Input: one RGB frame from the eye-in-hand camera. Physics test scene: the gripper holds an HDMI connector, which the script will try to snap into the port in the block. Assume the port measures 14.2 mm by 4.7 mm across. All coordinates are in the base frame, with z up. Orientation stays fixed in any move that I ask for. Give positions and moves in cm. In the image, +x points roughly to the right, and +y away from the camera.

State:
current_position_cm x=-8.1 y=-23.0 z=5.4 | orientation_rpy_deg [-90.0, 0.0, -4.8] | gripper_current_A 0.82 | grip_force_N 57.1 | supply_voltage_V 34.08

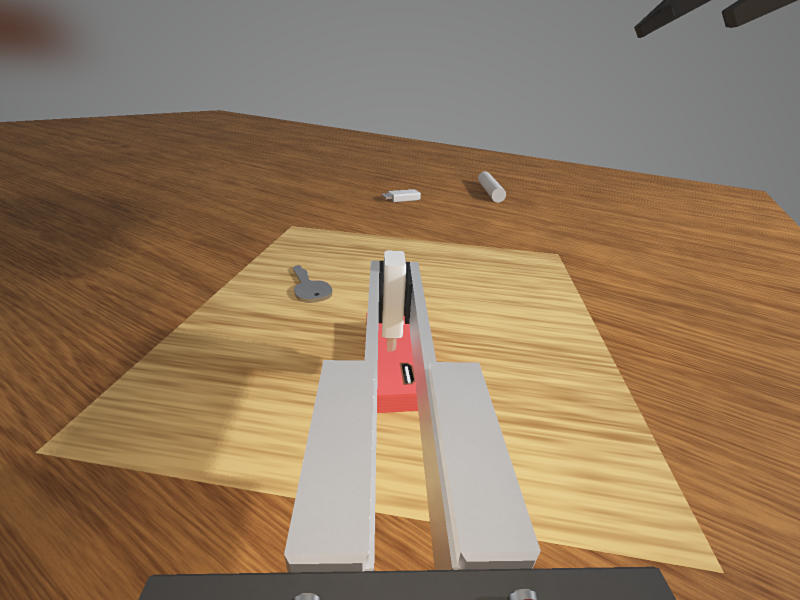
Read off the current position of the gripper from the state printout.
x=-8.1 y=-23.0 z=5.4
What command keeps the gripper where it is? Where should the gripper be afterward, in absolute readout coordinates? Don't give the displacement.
x=-8.1 y=-23.0 z=5.4
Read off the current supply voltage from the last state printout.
34.08 V
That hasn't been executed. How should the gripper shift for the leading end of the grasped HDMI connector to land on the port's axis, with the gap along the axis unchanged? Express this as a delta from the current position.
x=0.7 y=-1.1 z=0.0
